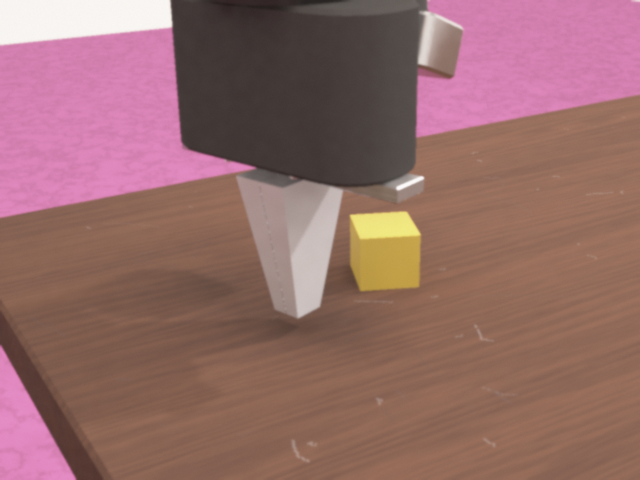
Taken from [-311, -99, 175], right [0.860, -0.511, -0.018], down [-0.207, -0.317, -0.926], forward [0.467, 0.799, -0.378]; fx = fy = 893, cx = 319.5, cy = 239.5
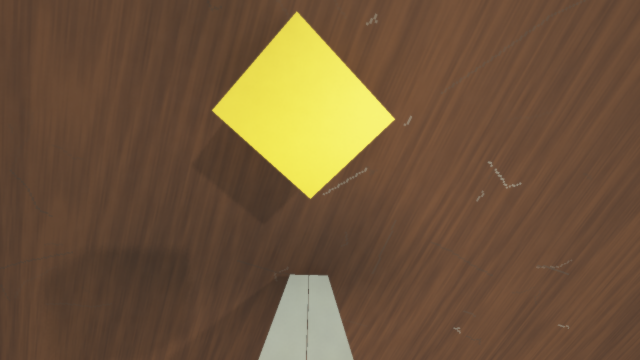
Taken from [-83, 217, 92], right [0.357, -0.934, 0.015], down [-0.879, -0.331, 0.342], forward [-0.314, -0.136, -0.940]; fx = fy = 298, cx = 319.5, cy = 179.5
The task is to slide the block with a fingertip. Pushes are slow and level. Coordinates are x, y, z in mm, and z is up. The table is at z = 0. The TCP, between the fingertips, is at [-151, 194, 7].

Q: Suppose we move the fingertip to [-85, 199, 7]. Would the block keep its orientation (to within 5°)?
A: No.
